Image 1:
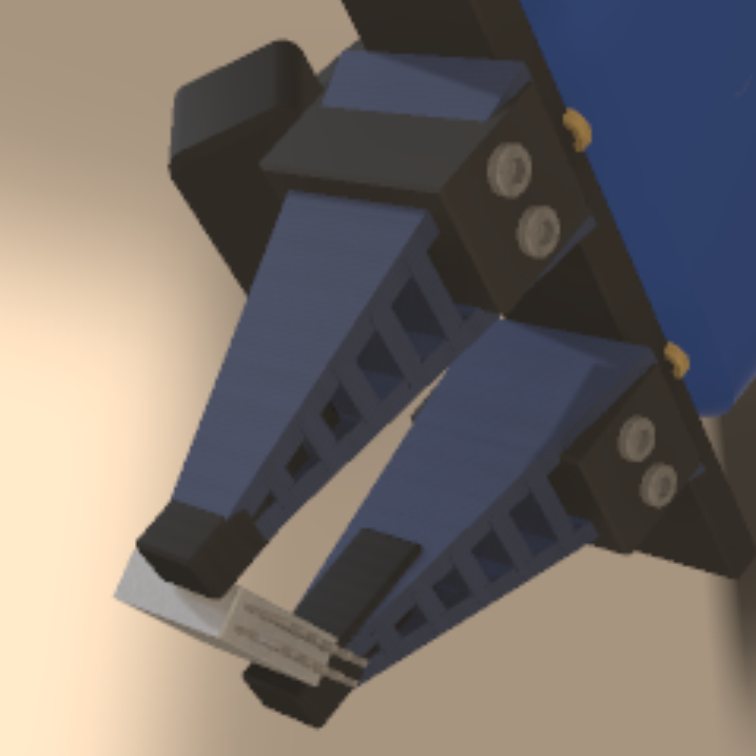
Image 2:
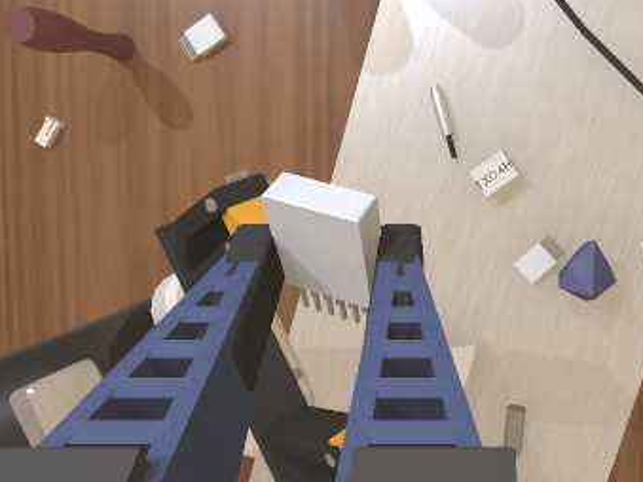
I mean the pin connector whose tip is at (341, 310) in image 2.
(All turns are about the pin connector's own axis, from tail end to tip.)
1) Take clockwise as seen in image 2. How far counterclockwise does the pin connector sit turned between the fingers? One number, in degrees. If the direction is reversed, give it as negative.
-20
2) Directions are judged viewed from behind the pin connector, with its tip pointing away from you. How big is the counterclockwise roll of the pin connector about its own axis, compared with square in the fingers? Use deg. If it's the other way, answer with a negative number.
-20
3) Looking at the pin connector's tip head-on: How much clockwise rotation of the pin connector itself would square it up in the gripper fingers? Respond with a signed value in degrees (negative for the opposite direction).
20
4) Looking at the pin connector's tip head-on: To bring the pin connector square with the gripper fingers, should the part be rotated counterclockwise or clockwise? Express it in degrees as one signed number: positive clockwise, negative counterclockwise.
20
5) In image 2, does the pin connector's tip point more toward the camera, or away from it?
Away
